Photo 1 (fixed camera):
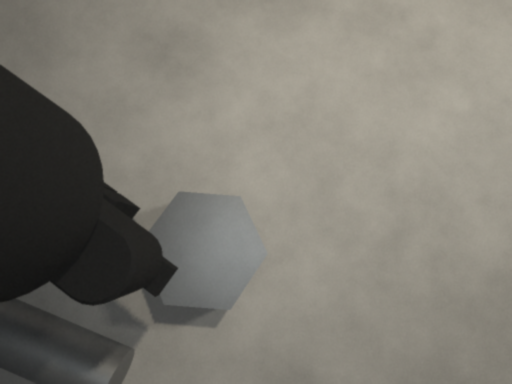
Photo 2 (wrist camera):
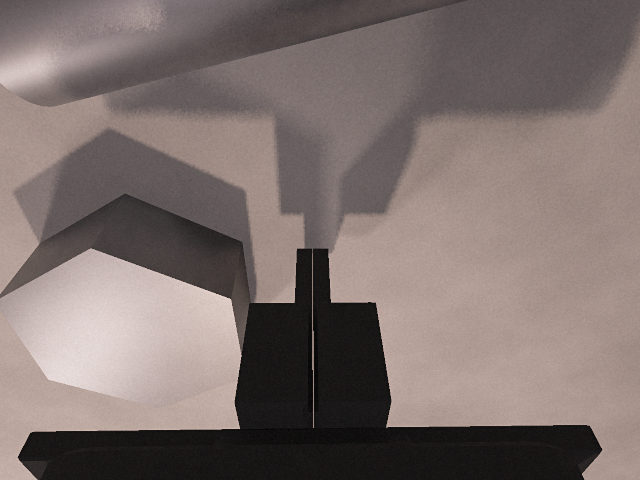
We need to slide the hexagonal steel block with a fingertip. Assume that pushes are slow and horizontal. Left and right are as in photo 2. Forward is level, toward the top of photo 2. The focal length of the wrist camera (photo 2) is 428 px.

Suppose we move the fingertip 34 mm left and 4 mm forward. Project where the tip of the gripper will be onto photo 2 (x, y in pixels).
(205, 264)

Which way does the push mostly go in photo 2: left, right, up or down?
left

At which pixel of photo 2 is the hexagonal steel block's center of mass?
(144, 311)

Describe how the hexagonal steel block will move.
It slides, and turns counterclockwise by about 5° (seen from above).

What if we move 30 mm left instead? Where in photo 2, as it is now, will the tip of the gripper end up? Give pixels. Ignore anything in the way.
(219, 273)

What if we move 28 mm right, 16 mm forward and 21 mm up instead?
(418, 279)
